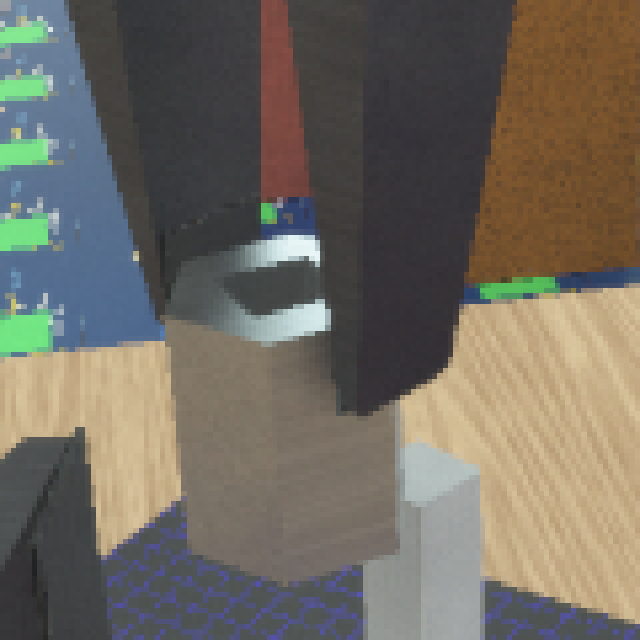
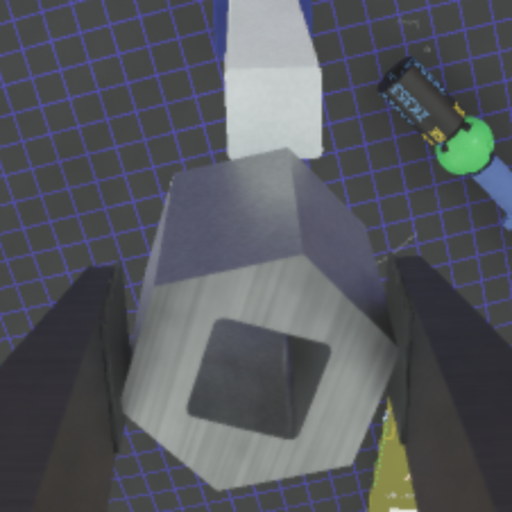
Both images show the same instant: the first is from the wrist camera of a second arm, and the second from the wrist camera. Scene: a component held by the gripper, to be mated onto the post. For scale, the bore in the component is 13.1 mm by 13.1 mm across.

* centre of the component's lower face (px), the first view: [299, 520]
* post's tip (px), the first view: [418, 472]
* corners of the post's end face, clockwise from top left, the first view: [353, 474], [416, 439], [483, 469], [419, 507]
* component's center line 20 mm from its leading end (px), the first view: [289, 389]
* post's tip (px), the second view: [274, 114]
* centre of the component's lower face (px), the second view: [254, 249]
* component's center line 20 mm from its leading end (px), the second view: [256, 317]
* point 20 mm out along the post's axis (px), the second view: [279, 164]
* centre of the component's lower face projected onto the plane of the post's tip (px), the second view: [254, 249]
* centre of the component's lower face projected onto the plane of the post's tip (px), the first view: [299, 521]

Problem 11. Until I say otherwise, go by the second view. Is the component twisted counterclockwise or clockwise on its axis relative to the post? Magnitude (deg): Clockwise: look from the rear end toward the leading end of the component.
18.4 degrees clockwise

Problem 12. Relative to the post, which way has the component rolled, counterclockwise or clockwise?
clockwise

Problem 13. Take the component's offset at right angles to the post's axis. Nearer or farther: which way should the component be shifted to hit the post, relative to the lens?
Nearer

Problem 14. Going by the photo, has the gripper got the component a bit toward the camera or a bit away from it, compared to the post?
A bit away from the camera, 19 mm.

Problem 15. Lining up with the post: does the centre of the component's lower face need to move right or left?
right

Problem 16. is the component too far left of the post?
yes

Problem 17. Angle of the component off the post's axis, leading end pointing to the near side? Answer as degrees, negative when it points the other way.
0.0

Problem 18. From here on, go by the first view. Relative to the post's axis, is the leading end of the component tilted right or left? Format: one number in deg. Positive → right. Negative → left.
0.0

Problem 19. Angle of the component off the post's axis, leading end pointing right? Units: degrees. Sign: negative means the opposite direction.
0.0
